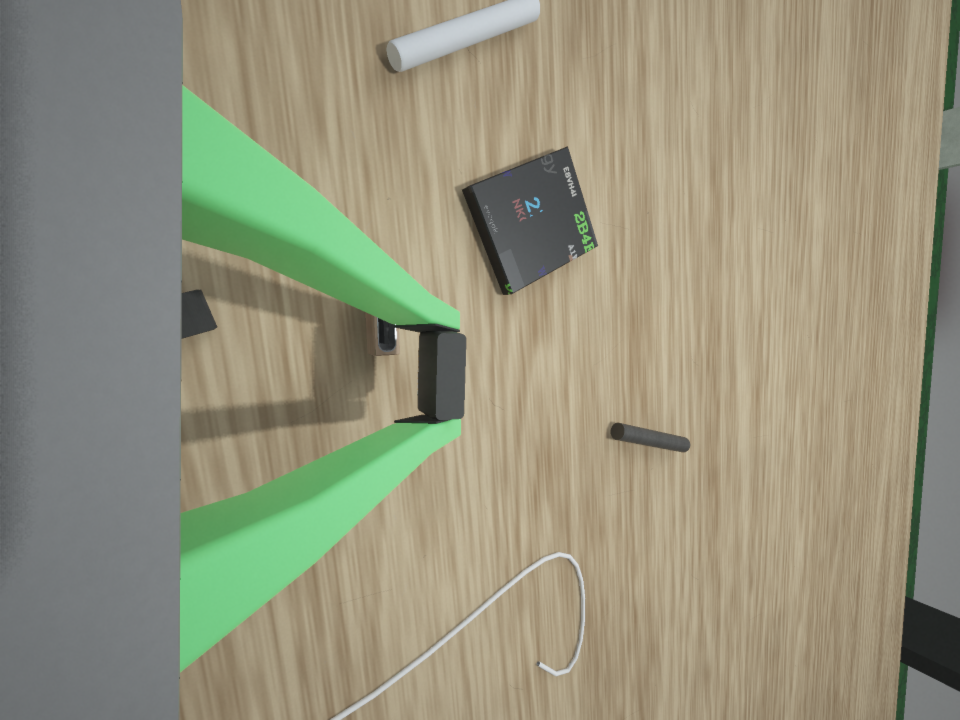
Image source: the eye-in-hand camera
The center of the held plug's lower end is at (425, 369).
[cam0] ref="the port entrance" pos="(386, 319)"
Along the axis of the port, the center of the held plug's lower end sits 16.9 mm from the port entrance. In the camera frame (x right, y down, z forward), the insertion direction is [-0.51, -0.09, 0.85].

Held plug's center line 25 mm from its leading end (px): (448, 376)
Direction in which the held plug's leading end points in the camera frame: [-0.41, -0.07, 0.91]
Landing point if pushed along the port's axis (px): (408, 365)
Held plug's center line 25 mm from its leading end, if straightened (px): (456, 377)

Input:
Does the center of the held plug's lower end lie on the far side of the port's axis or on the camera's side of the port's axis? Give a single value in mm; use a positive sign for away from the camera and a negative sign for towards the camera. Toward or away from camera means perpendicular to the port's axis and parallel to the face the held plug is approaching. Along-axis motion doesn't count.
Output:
11

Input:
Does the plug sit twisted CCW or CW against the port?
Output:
It sits twisted 4° CW.

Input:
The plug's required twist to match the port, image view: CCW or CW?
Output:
CCW

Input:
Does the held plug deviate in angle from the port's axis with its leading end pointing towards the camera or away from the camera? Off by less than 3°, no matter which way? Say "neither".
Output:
Away

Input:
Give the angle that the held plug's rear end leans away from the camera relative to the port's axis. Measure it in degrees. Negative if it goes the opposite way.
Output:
-7

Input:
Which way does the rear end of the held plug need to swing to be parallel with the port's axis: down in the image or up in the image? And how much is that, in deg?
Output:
Down, 1°

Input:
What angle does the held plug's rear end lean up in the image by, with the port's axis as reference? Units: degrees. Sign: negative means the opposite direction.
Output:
1
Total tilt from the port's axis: 7°
